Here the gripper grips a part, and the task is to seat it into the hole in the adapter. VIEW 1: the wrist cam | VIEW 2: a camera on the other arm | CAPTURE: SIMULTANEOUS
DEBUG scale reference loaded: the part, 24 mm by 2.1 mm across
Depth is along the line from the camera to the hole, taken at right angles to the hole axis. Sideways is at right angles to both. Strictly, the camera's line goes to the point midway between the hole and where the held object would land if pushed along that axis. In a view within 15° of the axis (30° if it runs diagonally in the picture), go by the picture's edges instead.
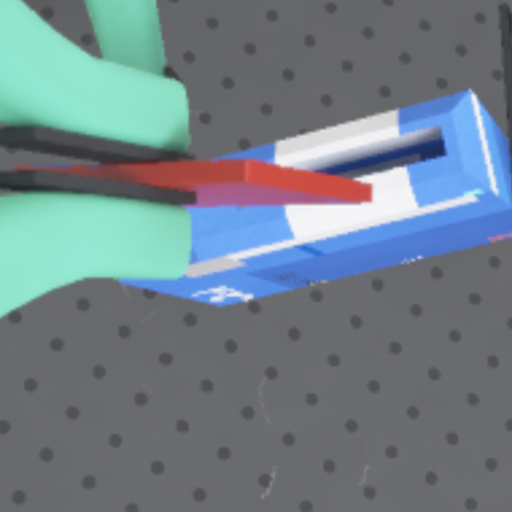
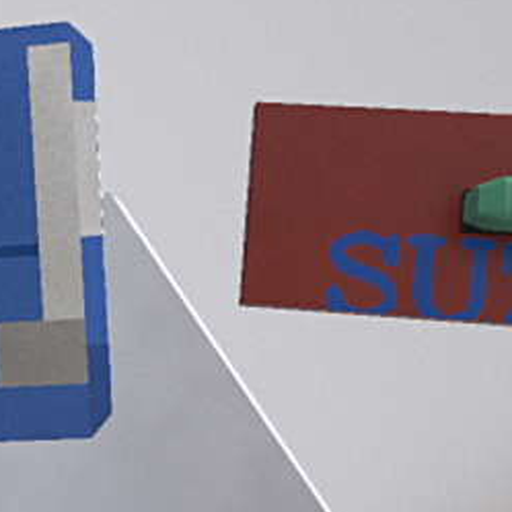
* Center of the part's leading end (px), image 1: (267, 196)
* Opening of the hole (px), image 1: (336, 167)
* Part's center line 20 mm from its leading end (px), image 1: (184, 183)
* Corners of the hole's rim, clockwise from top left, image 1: (231, 179), (440, 124), (447, 155), (237, 209)
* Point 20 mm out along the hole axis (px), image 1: (292, 138)
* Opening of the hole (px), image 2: (99, 173)
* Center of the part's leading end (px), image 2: (247, 203)
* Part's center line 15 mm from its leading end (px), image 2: (382, 212)
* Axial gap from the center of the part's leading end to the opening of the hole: 0.0166 m
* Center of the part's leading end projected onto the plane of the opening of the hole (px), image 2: (102, 214)
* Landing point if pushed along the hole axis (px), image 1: (305, 215)
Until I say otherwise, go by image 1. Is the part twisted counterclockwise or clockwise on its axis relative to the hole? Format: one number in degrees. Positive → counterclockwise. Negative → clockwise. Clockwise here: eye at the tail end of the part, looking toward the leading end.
-14
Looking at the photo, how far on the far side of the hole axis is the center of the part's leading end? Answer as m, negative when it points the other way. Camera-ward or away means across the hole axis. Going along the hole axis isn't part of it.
+0.0003
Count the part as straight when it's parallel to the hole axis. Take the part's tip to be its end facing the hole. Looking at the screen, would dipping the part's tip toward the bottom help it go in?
Yes
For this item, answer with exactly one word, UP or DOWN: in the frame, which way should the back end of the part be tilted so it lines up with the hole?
UP
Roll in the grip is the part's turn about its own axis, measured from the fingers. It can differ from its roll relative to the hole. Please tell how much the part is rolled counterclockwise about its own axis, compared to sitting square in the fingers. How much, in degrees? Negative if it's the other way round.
-2
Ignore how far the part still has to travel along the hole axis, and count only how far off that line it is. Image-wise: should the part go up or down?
Up
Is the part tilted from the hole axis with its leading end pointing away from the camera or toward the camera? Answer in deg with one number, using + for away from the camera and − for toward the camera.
-4
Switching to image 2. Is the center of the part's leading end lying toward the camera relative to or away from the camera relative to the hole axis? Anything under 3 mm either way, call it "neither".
Away
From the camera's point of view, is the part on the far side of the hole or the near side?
The far side
